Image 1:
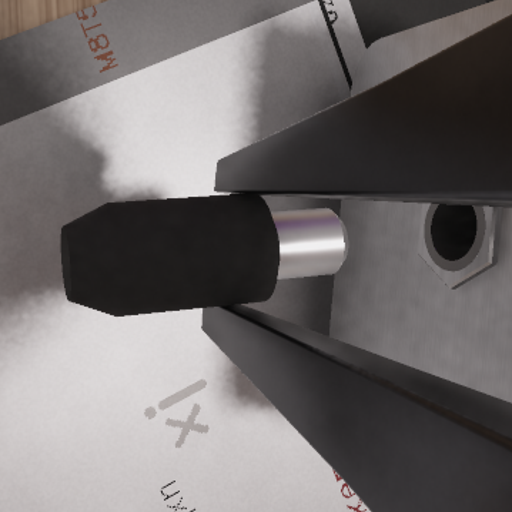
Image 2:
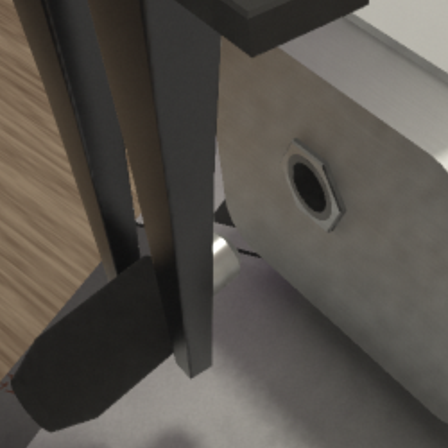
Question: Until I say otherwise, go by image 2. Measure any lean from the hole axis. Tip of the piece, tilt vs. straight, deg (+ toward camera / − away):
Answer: -4°
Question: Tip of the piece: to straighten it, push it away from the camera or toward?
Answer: Toward
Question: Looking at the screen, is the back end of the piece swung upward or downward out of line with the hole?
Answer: downward
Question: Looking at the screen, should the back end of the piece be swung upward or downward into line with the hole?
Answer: upward
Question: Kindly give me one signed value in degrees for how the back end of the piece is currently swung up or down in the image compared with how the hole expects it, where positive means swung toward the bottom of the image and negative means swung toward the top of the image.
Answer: +9°
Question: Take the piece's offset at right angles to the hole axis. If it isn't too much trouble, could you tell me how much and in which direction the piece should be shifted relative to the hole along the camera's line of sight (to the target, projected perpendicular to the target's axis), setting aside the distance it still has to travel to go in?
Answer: 3 mm away from the camera
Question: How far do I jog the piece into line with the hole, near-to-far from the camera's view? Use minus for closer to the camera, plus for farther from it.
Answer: +3 mm
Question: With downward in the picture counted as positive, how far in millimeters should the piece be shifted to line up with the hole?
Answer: -3 mm
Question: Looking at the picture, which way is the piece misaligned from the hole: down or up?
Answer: Down
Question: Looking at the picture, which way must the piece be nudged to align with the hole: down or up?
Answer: Up
